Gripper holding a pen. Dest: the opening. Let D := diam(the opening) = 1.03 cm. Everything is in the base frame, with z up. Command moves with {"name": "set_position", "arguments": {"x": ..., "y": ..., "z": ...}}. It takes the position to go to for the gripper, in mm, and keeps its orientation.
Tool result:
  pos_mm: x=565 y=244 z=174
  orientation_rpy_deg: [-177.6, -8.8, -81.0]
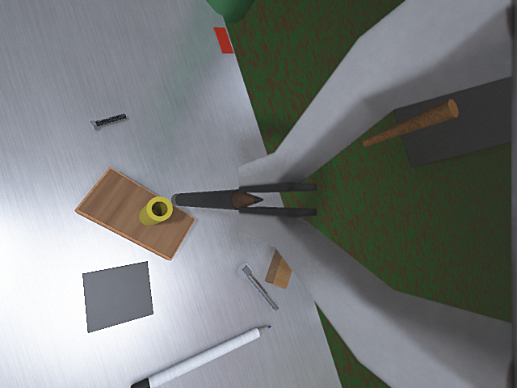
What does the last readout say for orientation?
[-177.6, -8.8, -81.0]
